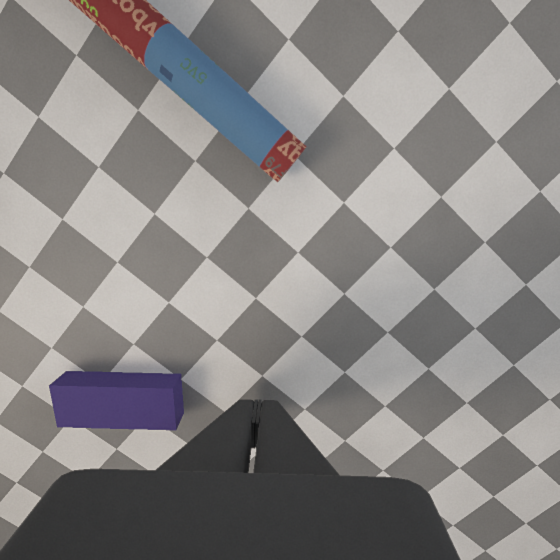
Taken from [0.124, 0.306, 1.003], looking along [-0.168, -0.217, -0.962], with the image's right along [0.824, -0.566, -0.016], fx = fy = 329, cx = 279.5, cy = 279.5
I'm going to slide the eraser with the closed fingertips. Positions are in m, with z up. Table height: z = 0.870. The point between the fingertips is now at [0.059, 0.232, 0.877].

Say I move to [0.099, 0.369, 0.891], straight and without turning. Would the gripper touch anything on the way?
No.
